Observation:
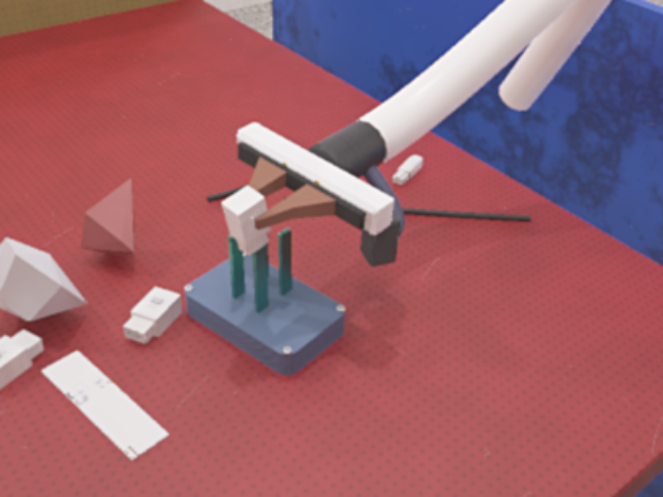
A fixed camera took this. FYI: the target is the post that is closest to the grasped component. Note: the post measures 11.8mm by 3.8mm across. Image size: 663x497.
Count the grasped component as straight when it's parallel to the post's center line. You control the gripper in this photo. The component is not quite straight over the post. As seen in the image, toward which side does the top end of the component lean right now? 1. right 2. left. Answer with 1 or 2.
2
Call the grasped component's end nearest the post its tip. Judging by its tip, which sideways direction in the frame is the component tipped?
Right
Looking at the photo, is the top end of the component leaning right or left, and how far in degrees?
Left, 8°
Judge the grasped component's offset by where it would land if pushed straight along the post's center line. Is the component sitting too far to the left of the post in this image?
Yes
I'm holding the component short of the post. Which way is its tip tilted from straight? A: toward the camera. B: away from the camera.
B
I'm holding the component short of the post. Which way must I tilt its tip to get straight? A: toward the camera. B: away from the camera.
A
